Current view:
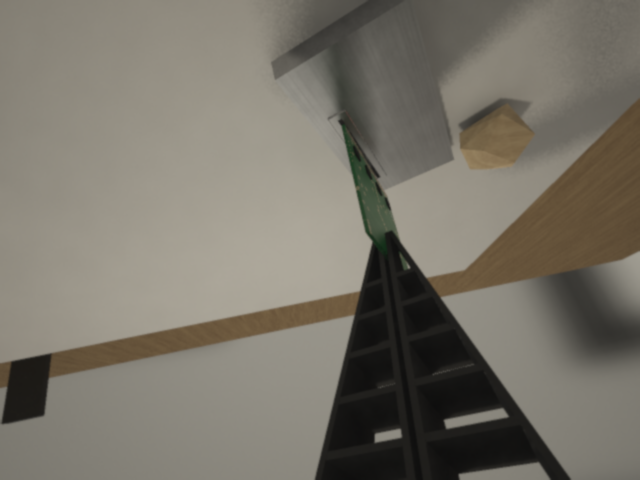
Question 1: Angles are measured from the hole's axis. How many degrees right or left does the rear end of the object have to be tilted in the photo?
2.2° right.
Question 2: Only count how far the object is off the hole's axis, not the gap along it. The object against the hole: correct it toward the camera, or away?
toward the camera
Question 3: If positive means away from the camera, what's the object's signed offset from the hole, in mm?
+1.5 mm
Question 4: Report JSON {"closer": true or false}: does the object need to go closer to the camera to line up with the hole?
{"closer": true}
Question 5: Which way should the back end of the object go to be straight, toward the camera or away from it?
Away from the camera, by 10.7°.
